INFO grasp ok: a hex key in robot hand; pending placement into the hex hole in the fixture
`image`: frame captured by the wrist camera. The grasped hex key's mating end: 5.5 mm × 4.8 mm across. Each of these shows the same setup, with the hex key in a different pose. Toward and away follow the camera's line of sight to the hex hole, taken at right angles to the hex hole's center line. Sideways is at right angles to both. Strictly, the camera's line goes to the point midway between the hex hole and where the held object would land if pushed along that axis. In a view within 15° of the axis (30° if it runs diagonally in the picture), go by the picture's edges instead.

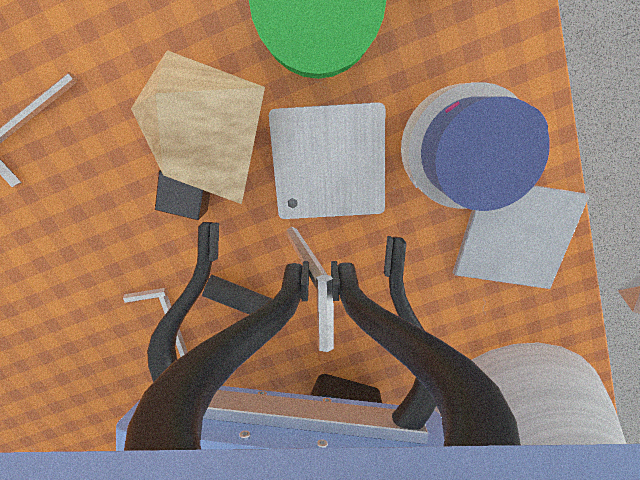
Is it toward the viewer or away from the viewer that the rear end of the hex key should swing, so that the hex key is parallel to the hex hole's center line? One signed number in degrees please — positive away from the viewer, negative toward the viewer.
6.4
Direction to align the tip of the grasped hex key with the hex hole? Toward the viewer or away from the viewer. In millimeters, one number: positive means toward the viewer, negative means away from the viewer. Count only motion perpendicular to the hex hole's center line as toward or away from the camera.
6.7
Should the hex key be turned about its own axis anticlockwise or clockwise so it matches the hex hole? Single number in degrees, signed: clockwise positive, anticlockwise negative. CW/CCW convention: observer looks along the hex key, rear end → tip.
-2.6
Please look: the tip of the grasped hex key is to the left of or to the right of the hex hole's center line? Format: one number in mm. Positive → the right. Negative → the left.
2.4
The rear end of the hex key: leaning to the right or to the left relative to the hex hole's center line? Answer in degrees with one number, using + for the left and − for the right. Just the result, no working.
-12.1
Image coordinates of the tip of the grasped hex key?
(291, 231)

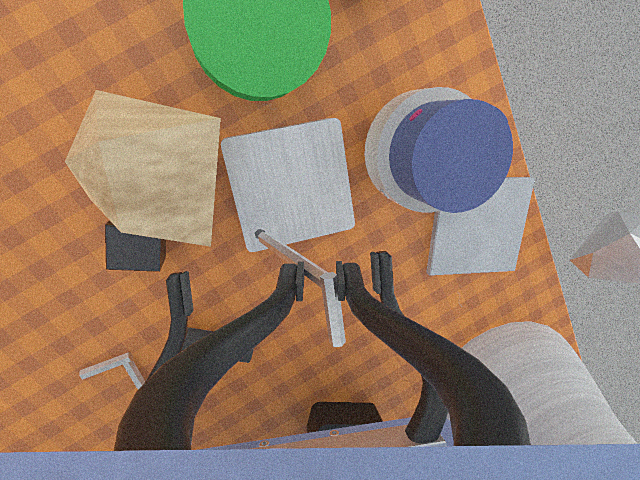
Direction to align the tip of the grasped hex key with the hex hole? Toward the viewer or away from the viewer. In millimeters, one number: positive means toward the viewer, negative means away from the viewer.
-2.0
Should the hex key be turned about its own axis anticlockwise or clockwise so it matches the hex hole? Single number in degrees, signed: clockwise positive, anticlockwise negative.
-2.5
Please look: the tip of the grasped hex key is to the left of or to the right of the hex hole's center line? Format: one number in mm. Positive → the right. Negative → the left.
1.0
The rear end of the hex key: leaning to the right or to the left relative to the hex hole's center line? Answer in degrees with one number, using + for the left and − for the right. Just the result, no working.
-14.8
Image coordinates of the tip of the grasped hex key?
(263, 237)

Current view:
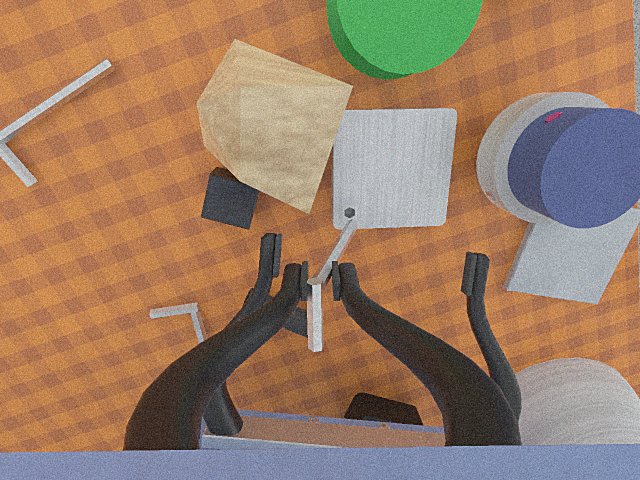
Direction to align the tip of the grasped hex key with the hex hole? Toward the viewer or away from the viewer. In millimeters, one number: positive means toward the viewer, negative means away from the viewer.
2.7
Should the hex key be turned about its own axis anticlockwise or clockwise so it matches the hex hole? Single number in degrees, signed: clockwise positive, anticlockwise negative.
0.0
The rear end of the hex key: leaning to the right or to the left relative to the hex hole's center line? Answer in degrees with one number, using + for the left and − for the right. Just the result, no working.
18.2
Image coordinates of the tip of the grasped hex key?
(352, 224)

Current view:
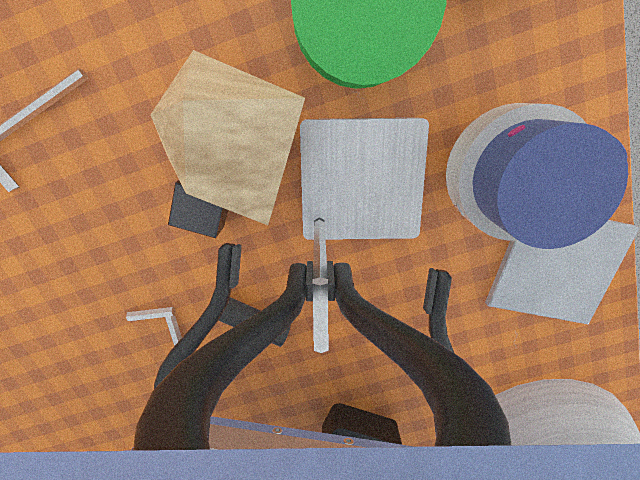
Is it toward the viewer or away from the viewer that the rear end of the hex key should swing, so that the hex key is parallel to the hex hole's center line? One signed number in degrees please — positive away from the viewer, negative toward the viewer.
0.0
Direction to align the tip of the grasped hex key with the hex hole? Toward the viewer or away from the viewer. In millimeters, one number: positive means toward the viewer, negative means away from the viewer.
0.0
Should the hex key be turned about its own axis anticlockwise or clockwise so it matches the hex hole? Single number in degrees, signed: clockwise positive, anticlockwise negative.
0.0
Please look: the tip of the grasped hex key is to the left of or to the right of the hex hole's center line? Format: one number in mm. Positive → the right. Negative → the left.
0.0
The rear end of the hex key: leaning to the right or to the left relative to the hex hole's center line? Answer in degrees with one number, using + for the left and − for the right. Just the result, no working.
0.0
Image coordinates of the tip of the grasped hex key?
(319, 224)

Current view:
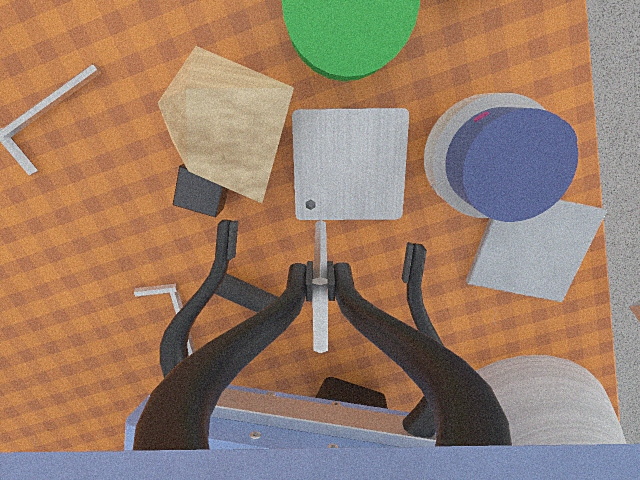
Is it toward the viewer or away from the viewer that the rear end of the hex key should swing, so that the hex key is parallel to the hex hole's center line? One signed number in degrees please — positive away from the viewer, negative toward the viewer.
0.0
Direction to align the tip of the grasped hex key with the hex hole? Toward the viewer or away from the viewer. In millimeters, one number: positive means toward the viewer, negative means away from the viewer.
3.5
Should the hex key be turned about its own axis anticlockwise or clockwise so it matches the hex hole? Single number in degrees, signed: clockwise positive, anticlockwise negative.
0.0
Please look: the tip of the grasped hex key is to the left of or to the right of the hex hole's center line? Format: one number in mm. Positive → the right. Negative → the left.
5.7
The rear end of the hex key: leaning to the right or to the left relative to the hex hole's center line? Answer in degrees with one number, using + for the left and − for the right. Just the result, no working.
0.0
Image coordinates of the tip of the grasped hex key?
(320, 225)

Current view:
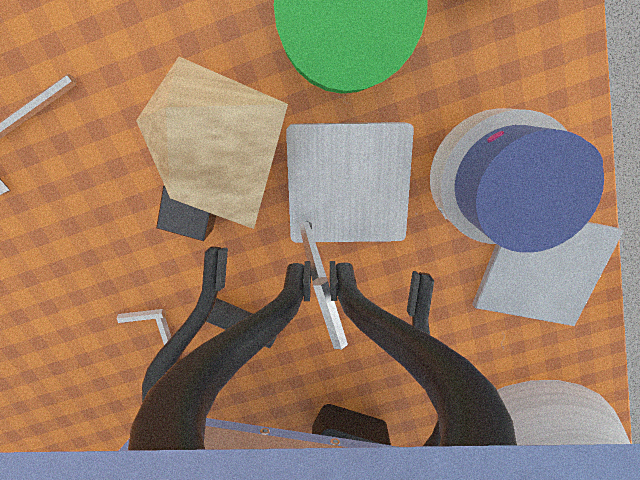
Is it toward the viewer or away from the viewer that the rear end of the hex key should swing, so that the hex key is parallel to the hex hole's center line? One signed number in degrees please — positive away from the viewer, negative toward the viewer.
1.2
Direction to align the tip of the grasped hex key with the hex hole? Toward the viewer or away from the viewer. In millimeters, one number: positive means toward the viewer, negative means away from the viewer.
-1.5
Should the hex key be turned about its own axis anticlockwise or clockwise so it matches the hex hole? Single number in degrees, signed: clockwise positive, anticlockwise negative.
15.3
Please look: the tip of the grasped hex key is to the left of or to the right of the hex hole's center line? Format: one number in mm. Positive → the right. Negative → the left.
-1.0
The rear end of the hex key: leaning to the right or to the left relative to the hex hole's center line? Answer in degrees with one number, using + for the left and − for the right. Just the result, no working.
-6.8
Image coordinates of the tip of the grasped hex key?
(304, 226)

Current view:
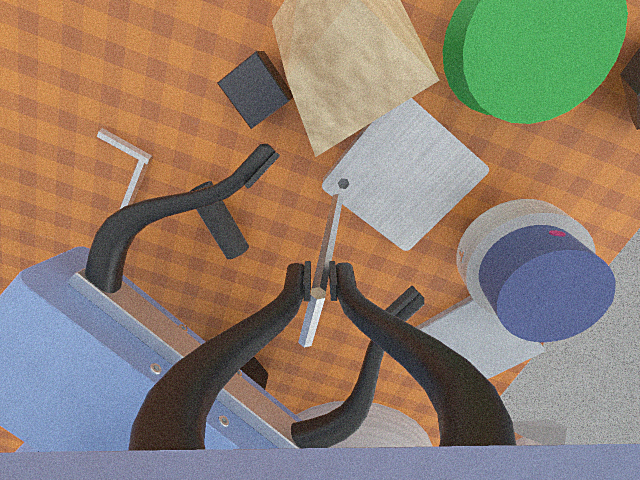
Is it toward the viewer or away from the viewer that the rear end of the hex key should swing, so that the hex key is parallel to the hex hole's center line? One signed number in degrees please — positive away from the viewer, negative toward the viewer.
-10.2
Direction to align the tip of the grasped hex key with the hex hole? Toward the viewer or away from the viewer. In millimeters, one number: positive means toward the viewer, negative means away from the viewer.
3.6
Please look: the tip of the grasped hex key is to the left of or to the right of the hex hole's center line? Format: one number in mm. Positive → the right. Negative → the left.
-2.8
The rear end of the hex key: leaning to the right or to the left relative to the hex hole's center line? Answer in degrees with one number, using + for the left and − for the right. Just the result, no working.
5.7
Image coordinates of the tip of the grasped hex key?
(337, 198)

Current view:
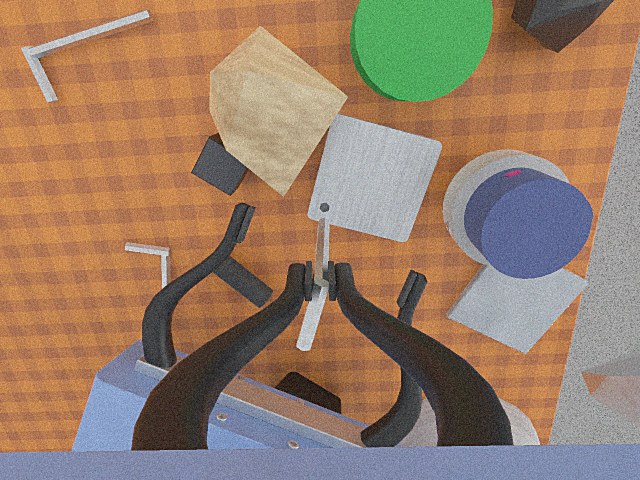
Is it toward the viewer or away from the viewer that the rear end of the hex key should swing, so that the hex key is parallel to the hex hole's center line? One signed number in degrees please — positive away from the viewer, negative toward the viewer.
0.0
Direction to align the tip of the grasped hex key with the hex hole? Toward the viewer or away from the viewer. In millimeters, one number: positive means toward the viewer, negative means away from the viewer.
0.0
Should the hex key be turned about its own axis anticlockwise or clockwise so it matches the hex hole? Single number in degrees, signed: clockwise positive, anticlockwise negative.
0.0
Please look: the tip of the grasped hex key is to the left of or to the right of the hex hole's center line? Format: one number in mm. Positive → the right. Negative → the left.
0.0
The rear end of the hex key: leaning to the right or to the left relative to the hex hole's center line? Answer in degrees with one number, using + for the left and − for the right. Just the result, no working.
0.0
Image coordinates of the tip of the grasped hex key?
(323, 222)
